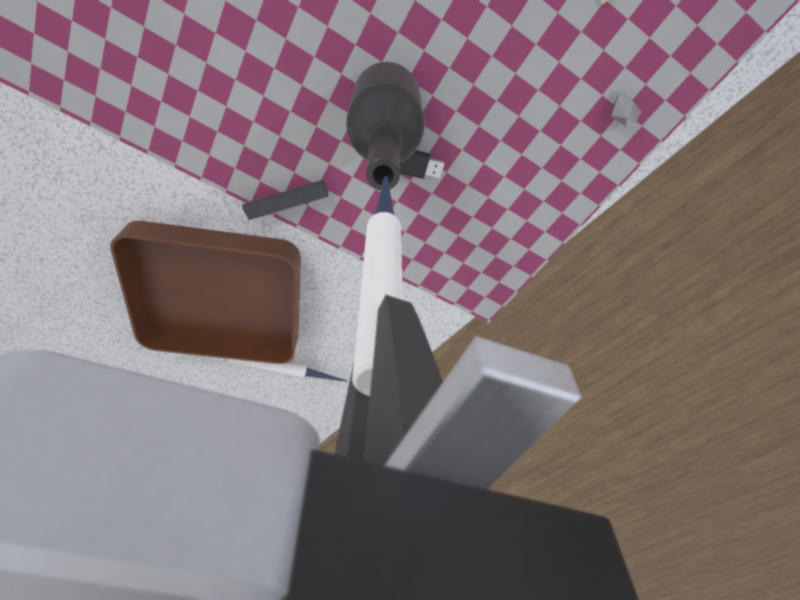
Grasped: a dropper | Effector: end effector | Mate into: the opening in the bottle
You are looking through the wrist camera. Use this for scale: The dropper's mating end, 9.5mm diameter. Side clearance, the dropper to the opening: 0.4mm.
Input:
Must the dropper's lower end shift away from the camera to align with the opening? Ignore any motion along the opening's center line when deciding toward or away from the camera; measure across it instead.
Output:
yes
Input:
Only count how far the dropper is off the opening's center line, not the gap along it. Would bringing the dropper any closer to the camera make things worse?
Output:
Yes
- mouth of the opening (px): (383, 175)
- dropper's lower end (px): (385, 178)
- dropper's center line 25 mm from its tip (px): (384, 202)
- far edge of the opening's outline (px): (382, 185)
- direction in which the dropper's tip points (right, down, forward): [0.01, -0.63, 0.78]
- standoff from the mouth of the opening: 9.5 mm
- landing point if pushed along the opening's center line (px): (386, 170)
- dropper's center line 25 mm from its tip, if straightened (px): (385, 202)
